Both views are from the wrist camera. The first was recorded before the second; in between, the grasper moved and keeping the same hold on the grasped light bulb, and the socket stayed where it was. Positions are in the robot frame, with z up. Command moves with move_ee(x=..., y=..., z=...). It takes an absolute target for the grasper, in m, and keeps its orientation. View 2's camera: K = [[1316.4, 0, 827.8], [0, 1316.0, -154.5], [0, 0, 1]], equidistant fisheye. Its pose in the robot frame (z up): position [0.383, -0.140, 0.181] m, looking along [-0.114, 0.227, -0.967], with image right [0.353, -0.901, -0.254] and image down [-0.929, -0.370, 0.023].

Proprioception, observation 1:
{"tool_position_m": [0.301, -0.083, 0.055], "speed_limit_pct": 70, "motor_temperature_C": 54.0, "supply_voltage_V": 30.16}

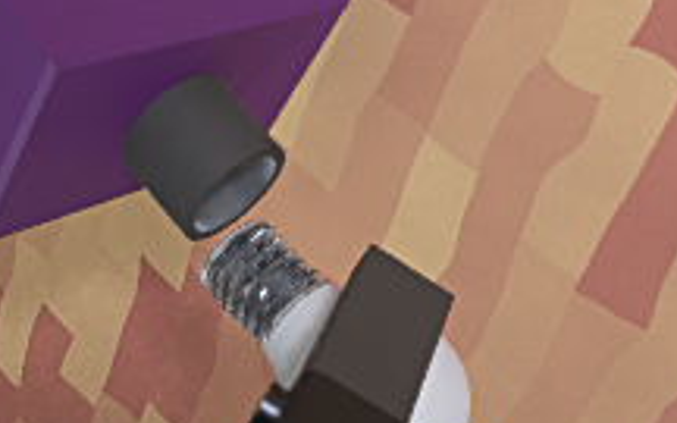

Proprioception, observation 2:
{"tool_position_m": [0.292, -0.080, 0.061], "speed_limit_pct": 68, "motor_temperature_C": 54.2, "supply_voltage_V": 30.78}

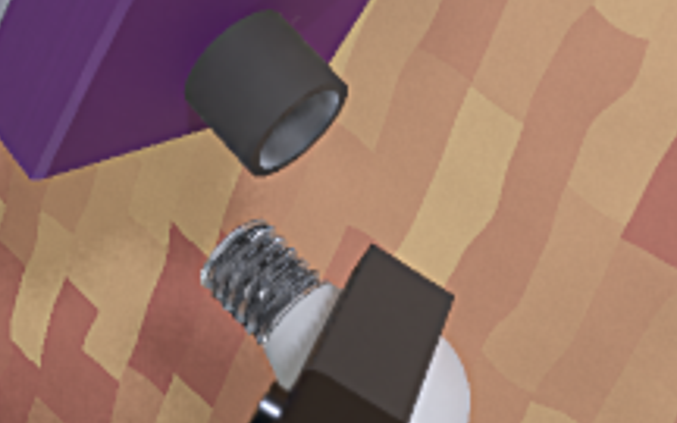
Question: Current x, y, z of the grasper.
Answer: [0.292, -0.080, 0.061]

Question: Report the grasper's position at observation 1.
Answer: [0.301, -0.083, 0.055]
